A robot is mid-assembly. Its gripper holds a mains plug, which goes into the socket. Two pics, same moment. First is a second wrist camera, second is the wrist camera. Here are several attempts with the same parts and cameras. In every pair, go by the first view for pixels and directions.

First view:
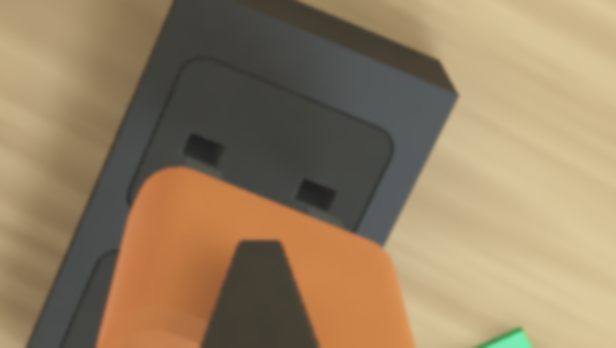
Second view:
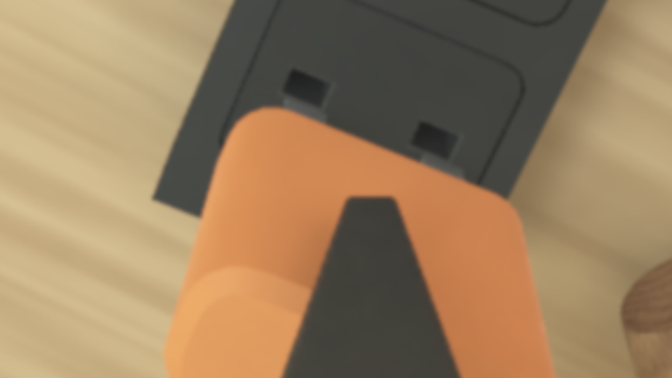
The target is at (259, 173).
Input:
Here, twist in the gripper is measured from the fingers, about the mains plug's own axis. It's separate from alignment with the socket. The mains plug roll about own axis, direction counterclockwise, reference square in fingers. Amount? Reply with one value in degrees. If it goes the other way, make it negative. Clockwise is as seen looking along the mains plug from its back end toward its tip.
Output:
-23.4
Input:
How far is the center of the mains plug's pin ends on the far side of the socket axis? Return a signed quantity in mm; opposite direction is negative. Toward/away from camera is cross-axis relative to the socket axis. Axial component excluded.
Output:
0
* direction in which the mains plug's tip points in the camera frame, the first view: [-0.01, -0.25, 0.97]

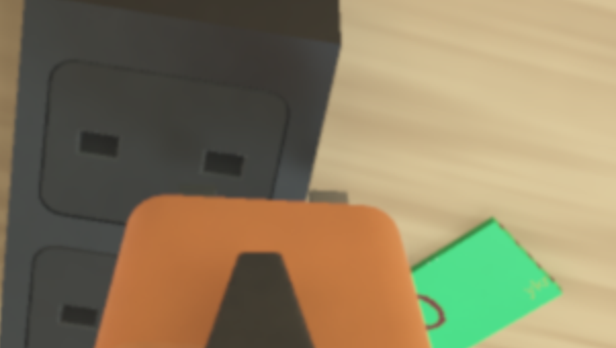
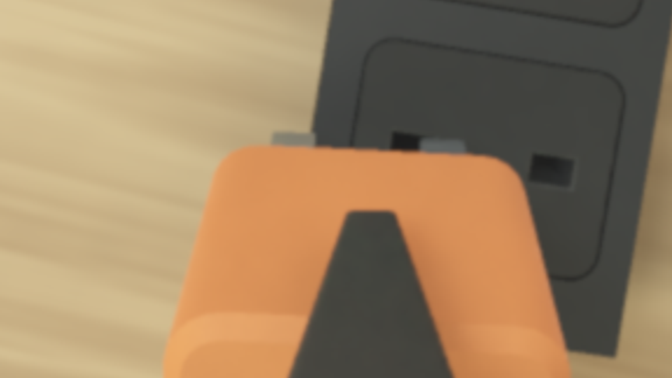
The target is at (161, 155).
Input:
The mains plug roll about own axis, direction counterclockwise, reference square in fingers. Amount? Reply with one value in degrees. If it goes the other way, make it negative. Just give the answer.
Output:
-3.0
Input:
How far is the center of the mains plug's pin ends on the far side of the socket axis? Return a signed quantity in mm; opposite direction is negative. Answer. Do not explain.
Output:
1
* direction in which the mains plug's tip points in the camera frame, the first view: [0.00, -0.25, 0.97]

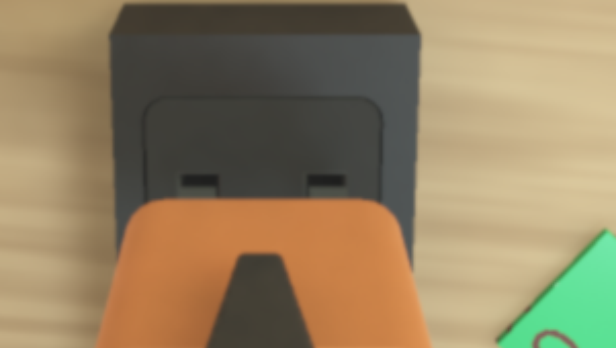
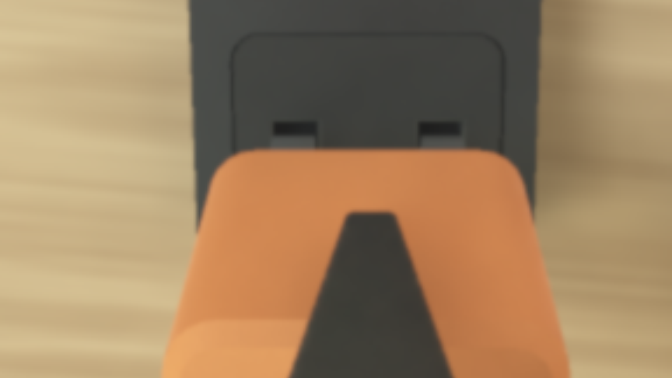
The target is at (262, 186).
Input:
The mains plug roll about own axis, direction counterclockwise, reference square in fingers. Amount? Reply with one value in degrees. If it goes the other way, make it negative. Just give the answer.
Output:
0.0
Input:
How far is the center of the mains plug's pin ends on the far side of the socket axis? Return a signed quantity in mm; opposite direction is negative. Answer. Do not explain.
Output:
0
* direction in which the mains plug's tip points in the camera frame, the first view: [0.00, -0.25, 0.97]

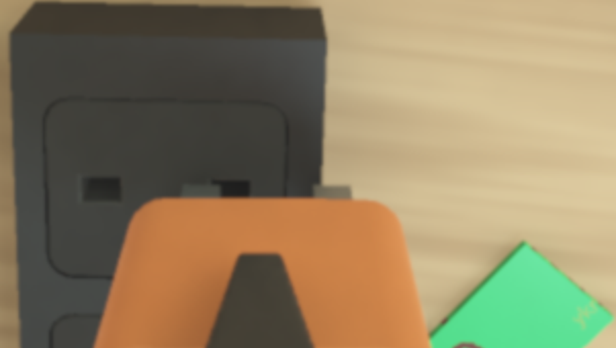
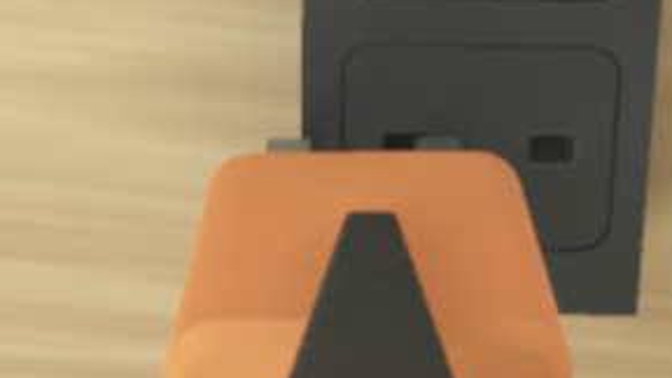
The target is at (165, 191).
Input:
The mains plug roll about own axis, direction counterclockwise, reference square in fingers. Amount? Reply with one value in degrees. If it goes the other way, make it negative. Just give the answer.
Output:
0.0
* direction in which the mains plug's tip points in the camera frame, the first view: [0.01, -0.26, 0.97]
